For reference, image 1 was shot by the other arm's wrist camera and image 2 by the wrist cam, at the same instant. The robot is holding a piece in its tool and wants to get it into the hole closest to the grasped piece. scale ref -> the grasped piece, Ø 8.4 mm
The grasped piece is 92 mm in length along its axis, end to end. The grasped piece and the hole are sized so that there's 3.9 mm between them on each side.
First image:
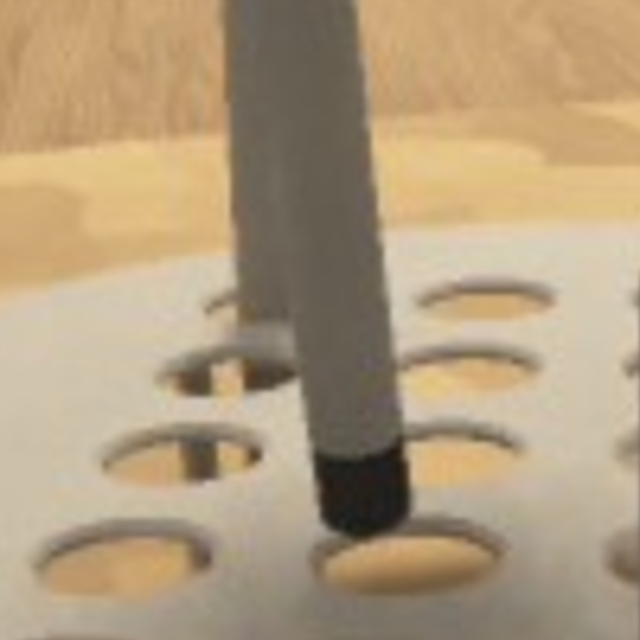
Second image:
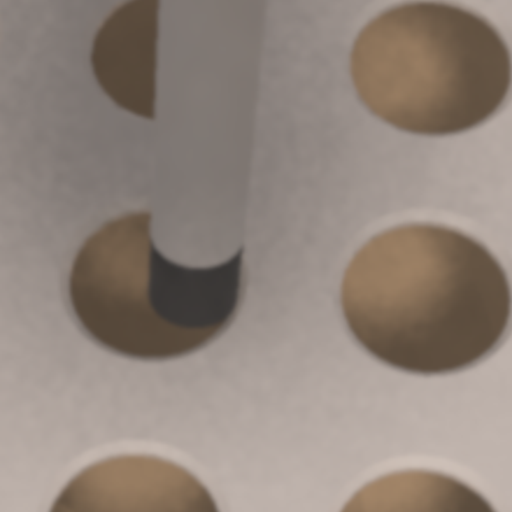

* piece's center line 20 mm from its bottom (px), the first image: (341, 323)
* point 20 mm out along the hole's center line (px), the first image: (398, 336)
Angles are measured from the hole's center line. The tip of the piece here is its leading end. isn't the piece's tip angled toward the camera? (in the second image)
yes
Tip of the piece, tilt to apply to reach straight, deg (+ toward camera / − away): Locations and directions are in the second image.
-13°
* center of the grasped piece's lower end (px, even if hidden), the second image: (192, 300)
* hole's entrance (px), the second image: (153, 276)
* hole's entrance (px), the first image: (408, 553)
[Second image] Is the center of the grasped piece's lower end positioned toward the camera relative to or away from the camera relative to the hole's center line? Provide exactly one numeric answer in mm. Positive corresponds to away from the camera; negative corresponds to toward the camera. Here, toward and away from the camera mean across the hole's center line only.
-3.8
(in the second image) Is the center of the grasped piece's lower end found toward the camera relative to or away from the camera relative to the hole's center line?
toward
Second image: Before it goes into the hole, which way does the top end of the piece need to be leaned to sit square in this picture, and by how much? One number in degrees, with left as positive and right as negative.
3°
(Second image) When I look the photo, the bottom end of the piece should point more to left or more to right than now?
right
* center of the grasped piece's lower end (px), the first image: (367, 517)
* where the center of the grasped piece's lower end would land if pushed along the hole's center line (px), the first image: (368, 538)
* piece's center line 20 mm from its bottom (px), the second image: (203, 142)
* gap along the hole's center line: 2.0 mm
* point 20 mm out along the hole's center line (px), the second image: (147, 160)
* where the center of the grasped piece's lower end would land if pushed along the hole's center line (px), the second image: (192, 311)
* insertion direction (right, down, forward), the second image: [0.01, 0.34, 0.94]
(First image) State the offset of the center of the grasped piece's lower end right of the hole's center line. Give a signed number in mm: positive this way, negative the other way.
-3.4
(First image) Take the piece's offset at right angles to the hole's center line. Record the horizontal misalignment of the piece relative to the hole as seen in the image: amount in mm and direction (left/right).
3.4 mm left
